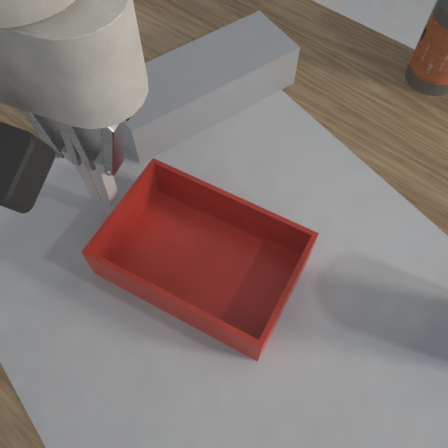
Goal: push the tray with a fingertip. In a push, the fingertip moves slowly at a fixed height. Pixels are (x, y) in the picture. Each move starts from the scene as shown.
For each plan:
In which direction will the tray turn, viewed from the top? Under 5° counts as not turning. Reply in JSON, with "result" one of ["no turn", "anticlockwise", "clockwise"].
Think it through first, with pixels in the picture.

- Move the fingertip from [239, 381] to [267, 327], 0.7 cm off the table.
Center of mass: [202, 257]
Looking along the push, its line passes 6.8 cm right of the center of mass.
Pushing on the right turns it counterclockwise.
Answer: {"result": "anticlockwise"}

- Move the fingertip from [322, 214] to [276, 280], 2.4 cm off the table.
Center of mass: [202, 257]
Looking along the push, its line passes 5.8 cm left of the center of mass.
Pushing on the left turns it clockwise.
Answer: {"result": "clockwise"}
